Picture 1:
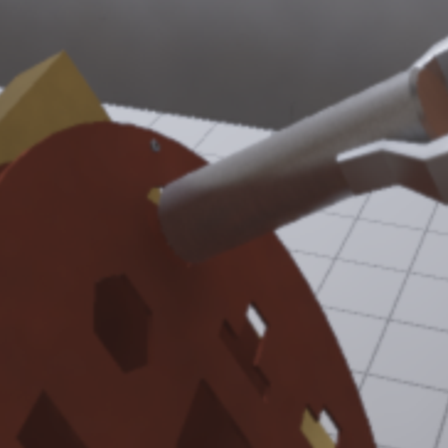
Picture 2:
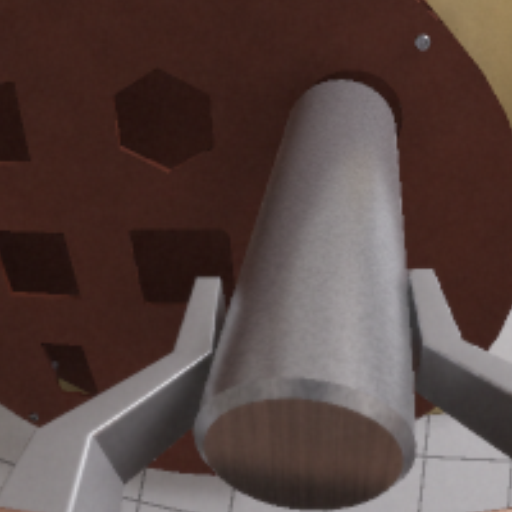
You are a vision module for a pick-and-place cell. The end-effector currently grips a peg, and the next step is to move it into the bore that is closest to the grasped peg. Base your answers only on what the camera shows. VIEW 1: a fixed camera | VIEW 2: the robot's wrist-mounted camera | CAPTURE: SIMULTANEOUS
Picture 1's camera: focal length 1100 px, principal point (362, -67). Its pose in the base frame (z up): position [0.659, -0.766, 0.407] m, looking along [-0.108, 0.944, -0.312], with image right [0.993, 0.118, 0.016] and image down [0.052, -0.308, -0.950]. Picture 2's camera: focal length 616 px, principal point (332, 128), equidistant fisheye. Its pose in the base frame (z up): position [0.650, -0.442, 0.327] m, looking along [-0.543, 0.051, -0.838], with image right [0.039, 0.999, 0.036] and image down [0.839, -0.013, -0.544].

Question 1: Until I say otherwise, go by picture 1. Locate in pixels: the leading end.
(183, 223)
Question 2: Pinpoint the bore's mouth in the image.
(172, 225)
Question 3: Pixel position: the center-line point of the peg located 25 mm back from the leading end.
(237, 199)
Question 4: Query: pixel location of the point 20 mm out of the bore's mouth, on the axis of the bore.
(217, 203)
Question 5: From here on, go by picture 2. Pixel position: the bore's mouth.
(350, 119)
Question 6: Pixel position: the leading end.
(341, 128)
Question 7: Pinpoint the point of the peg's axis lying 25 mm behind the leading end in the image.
(336, 169)
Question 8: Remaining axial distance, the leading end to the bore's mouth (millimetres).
5 mm
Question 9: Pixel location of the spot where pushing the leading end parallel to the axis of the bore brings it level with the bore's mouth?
(340, 120)
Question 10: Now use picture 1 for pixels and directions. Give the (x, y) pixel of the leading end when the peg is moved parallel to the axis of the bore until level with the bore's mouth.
(170, 229)
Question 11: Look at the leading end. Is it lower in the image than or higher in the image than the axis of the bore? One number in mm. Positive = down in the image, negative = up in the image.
1
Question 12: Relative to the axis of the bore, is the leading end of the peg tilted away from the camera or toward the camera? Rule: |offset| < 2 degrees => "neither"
Away
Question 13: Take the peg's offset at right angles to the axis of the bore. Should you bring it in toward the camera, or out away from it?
Out away from it
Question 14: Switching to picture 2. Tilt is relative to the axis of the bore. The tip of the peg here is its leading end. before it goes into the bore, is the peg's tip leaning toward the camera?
no
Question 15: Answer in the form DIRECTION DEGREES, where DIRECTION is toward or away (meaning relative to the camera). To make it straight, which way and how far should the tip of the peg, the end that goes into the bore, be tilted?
toward 3
